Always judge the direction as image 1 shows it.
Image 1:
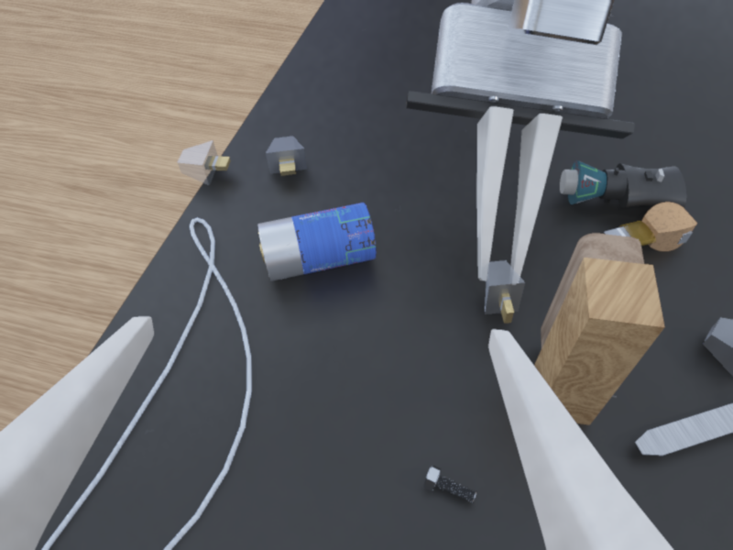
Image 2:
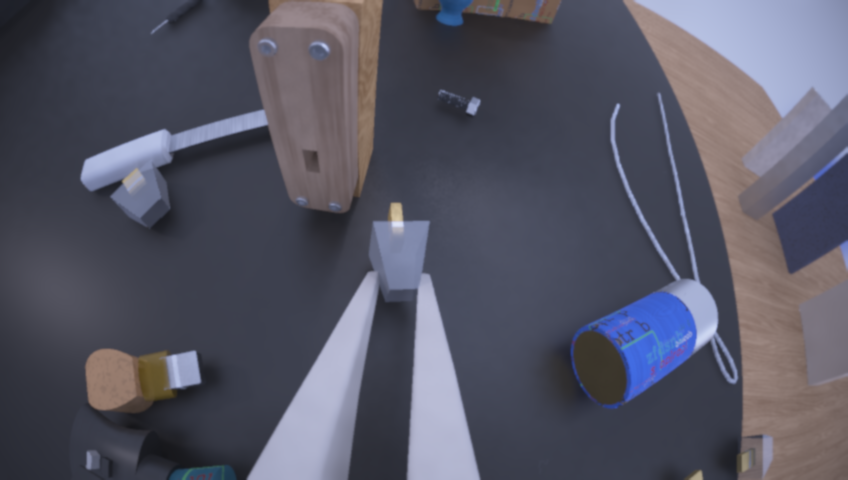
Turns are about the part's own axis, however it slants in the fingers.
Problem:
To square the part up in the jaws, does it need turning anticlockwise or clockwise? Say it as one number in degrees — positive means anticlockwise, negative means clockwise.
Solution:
-10
